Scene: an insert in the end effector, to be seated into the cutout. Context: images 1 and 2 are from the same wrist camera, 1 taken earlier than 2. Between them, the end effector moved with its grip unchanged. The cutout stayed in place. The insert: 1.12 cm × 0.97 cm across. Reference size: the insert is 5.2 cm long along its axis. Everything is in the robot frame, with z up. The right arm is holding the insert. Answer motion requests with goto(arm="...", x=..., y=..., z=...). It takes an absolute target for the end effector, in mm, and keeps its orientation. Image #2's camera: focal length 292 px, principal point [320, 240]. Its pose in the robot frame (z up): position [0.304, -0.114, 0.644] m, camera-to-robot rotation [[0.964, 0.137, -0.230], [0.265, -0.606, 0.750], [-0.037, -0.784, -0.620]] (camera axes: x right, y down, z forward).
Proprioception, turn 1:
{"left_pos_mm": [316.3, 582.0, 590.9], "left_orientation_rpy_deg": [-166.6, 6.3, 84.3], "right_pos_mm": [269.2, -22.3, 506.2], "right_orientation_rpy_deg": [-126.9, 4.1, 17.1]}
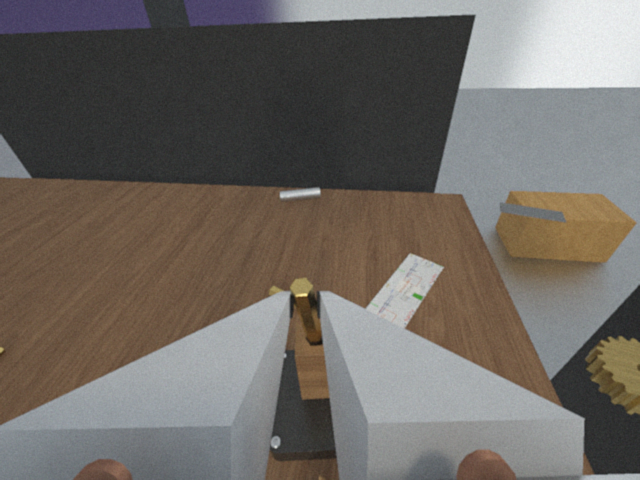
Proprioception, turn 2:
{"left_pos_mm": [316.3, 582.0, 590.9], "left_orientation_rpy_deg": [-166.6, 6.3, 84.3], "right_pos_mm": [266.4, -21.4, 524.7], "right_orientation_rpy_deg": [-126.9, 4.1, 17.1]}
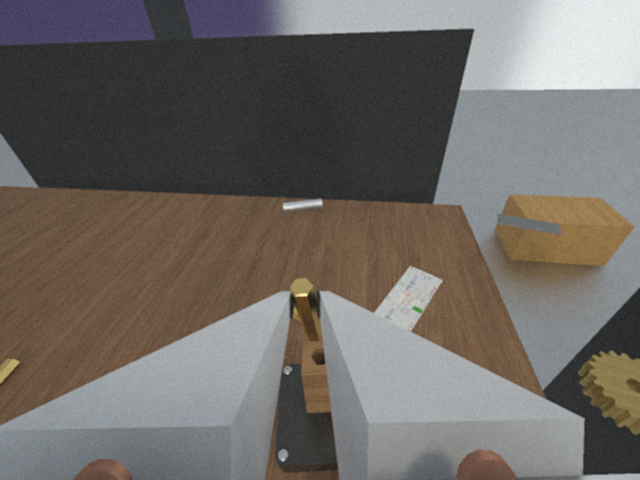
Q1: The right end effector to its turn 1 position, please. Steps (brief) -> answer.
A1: Now at [266.4, -21.4, 524.7]
Move by [2.8, -0.9, -18.5]
x: 266.4 + 2.8 = 269.2
y: -21.4 - 0.9 = -22.3
z: 524.7 - 18.5 = 506.2
So: goto(arm="right", x=269.2, y=-22.3, z=506.2)
